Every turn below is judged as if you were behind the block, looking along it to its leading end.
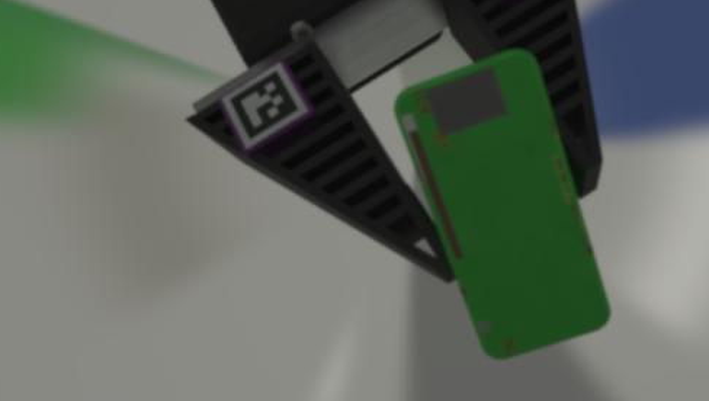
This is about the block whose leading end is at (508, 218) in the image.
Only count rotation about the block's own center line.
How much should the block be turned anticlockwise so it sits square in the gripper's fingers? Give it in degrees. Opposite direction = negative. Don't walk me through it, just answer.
-12.1
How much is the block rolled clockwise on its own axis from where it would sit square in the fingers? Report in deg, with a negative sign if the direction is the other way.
-12.1
